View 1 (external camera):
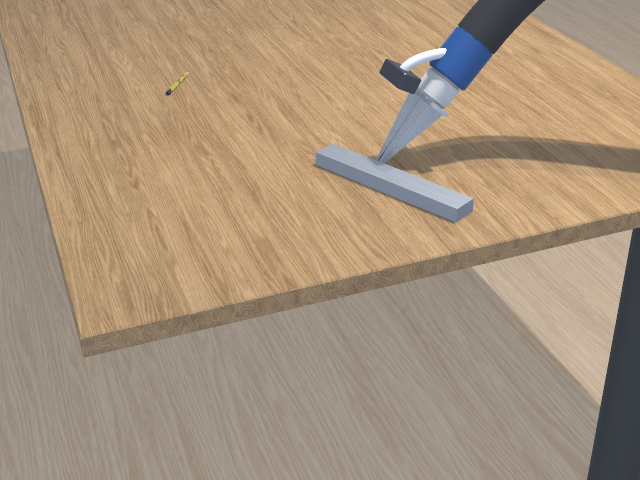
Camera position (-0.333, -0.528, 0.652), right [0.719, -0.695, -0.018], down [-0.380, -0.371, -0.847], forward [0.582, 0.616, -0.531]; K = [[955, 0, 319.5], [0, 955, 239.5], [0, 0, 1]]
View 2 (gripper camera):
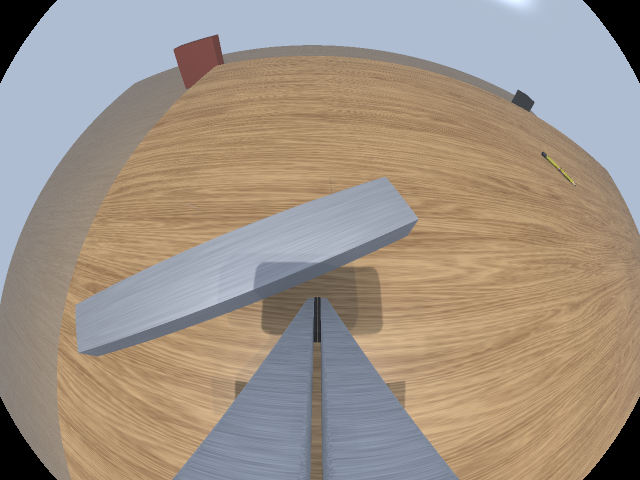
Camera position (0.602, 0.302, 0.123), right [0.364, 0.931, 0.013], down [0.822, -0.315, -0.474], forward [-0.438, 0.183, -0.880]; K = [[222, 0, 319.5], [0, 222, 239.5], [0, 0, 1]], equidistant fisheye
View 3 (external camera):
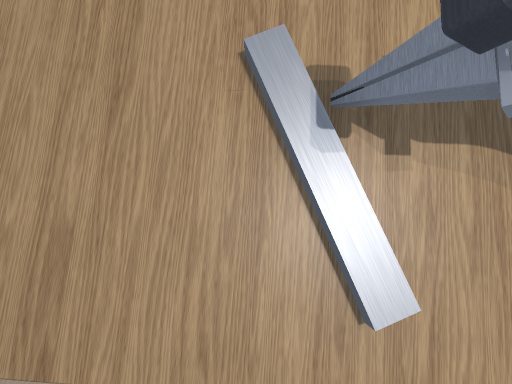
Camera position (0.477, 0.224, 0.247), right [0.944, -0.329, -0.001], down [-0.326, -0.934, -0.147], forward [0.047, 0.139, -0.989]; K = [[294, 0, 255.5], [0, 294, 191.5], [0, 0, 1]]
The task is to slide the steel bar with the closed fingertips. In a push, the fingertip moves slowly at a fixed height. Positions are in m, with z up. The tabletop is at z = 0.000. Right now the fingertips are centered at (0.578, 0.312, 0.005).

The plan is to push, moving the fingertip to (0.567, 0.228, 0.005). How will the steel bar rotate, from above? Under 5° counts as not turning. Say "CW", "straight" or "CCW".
straight

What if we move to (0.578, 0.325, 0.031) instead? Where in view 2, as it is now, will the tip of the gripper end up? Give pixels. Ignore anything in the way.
(345, 279)

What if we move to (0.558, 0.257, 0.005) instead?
(216, 299)

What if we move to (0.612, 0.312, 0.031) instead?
(348, 364)
